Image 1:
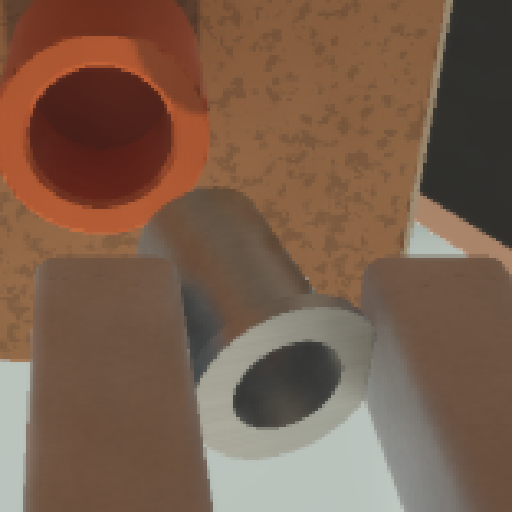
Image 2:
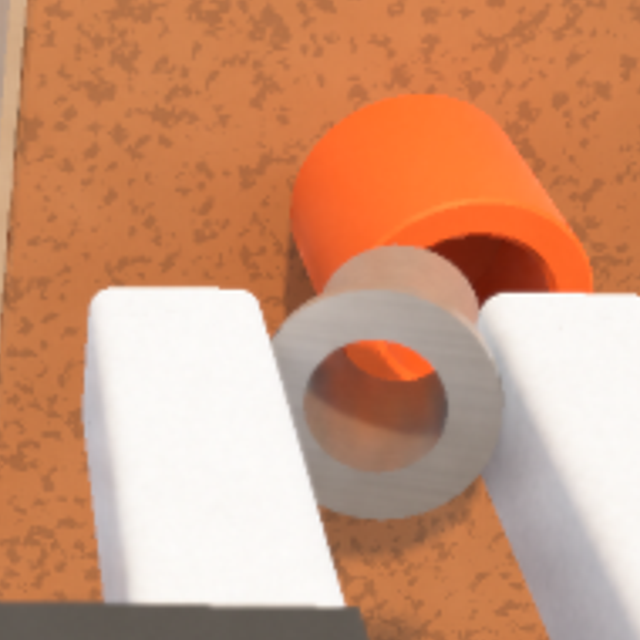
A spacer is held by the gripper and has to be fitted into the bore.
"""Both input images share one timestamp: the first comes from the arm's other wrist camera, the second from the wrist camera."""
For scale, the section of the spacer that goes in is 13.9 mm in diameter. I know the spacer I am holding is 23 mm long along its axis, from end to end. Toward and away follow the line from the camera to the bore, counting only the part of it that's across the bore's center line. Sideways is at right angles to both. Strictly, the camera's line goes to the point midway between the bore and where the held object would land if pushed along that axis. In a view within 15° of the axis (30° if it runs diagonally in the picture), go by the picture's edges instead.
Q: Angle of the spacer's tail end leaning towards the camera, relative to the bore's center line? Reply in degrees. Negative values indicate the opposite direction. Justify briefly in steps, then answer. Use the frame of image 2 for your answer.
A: Tip at (397, 321)
20 mm back along its center line: (377, 396)
If it were straight, that would be at (458, 448)
The difference has a component of 70.0 px nearer to the camera
At about 10.38 px/mm, that's 70.0 / 10.38 = 6.7 mm
Its tail end leans asin(6.7 / 20) = 20° that way, so its tip points further from the camera
Final answer: 20
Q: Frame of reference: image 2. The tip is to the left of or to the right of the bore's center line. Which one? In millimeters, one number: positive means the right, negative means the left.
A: -5.7
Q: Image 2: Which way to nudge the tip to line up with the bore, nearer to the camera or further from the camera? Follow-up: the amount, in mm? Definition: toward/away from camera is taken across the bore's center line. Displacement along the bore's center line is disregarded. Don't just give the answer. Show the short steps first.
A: Image 2: tip at (397, 321), bore at (466, 314)
Image 1: tip at (198, 241), bore at (100, 137)
Let g be the gap along the axis, d the offset away from image 2's camera, and s the offset to the right in image 2
s ≈ -5.7 mm
In image 2 it looks -2.1 mm out along the axis: 0.56 g + 0.83 d + 0.02 s = -2.1
In image 1 it looks 10.4 mm out along the axis: 0.37 g - 0.78 d + 0.5 s = 10.4
Solving: g = 12.7 mm, d = -11.0 mm
Final answer: Further, 11.0 mm
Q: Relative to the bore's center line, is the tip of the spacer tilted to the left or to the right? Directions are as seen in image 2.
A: Right
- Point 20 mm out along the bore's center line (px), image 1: (96, 213)
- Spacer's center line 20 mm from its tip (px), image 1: (276, 368)
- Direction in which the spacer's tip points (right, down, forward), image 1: [-0.29, -0.61, 0.73]
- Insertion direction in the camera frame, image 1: [0.04, -0.47, 0.88]
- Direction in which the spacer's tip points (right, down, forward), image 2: [0.31, -0.32, 0.90]
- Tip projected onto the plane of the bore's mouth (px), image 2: (365, 254)
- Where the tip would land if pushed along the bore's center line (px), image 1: (193, 192)
